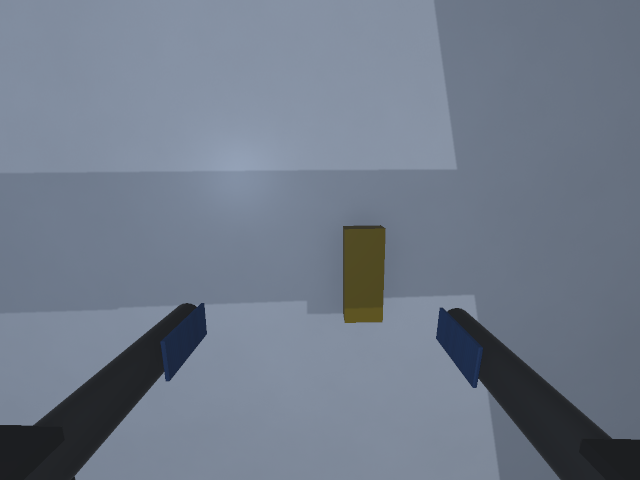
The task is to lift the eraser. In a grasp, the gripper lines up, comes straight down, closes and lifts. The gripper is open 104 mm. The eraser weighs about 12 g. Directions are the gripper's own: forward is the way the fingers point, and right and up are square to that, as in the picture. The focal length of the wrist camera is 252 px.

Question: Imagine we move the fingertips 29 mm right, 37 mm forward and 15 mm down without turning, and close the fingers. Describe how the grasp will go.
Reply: It's held firmly, and lifts cleanly.

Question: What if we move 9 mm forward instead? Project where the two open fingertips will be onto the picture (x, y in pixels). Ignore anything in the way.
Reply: (214, 309) and (429, 313)

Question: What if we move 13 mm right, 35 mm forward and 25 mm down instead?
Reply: (256, 326) and (427, 329)

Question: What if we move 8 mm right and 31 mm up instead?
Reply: (218, 252) and (464, 256)
